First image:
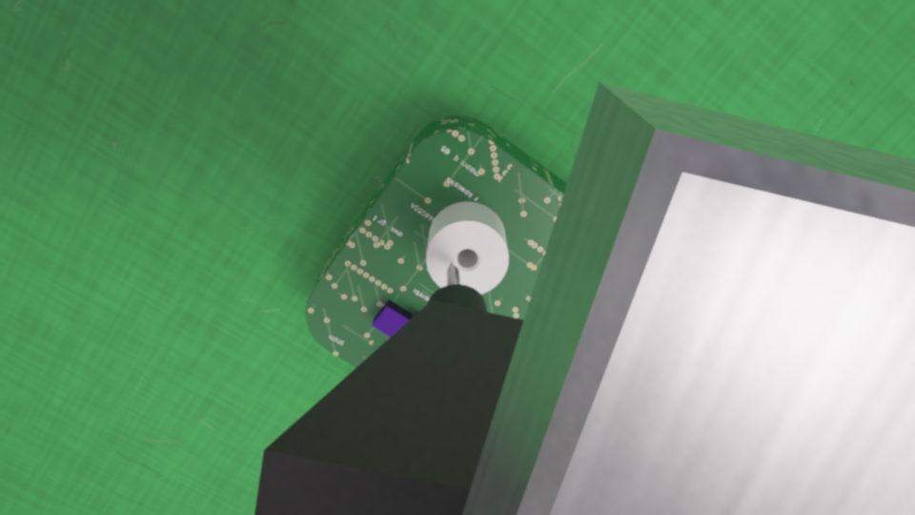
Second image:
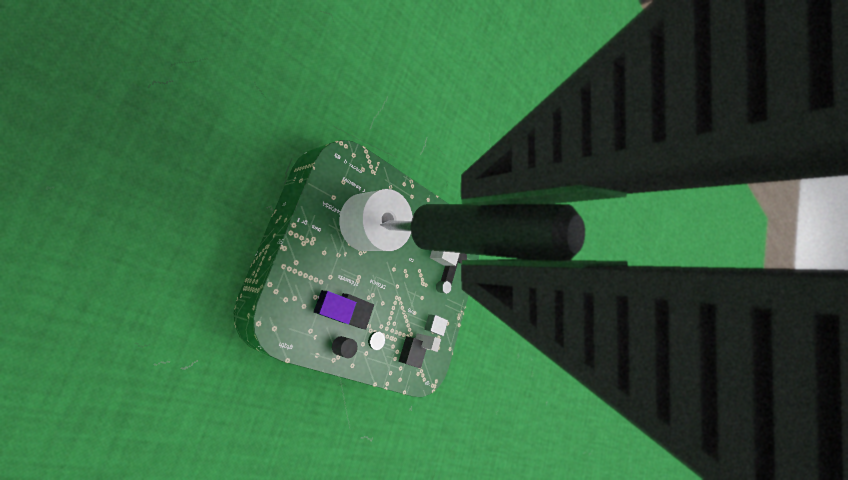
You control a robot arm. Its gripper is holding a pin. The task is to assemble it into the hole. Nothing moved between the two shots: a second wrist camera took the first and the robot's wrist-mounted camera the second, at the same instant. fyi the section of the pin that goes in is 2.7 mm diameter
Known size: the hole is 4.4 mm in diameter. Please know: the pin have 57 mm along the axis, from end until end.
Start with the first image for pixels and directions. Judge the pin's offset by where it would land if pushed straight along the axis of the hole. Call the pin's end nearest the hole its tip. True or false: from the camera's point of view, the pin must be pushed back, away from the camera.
False
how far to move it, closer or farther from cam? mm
closer, 0.7 mm
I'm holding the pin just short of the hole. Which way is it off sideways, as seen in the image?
Left.
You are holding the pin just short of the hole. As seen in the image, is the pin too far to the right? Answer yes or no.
No
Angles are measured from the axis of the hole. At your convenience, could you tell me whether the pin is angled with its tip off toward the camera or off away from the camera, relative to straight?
Toward
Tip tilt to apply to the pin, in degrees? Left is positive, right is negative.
-4°
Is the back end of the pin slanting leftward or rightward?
It slants rightward.
